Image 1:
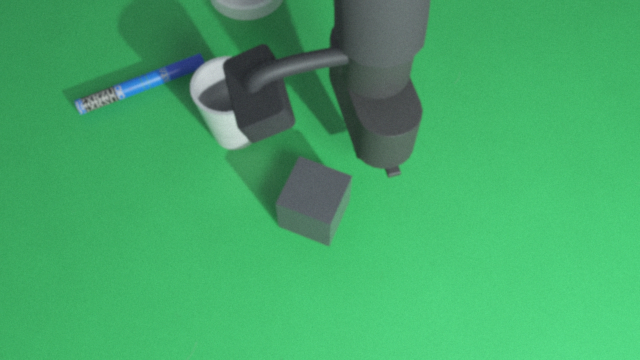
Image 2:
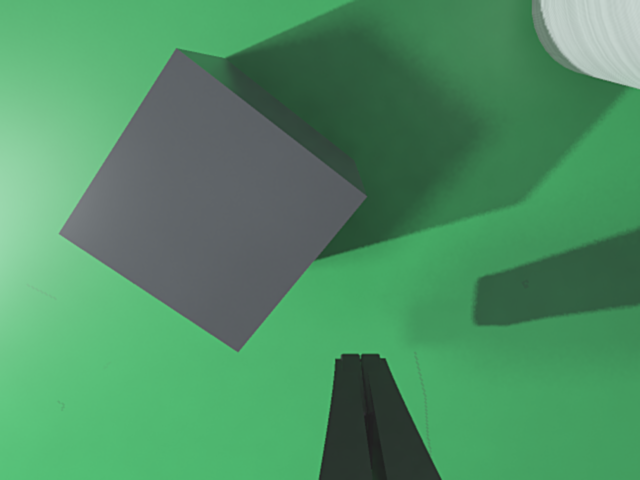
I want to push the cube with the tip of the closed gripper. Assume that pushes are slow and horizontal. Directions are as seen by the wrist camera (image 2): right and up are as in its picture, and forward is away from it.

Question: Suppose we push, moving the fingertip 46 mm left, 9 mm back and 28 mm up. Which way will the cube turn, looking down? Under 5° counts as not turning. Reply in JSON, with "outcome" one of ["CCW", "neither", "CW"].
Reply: {"outcome": "CW"}

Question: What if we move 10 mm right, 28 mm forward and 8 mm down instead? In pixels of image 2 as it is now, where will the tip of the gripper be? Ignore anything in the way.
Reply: (380, 379)

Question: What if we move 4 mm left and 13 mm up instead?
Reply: (348, 336)

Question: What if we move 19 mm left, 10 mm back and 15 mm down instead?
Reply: (299, 437)

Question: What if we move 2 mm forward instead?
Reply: (359, 376)

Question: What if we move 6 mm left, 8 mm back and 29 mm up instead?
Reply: (343, 289)

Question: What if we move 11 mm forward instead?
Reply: (357, 369)
